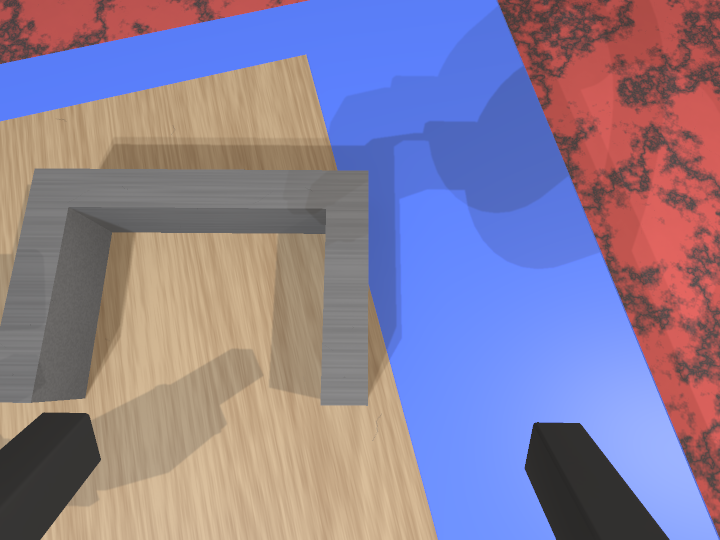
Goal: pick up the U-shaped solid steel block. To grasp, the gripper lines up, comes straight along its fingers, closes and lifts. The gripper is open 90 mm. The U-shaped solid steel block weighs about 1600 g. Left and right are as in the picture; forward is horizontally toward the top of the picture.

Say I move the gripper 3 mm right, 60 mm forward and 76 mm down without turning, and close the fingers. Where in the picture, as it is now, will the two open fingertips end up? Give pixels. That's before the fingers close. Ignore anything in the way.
(237, 259) and (451, 263)

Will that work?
No

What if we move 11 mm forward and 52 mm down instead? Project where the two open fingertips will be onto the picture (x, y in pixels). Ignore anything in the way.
(196, 380) and (464, 386)

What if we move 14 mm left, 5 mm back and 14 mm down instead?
(69, 450) and (449, 458)

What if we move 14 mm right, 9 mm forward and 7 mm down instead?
(182, 392) and (576, 400)

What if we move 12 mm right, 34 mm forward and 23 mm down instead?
(207, 296) and (527, 301)

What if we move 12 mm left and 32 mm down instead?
(121, 421) and (441, 428)

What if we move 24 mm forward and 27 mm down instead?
(167, 333) and (482, 339)
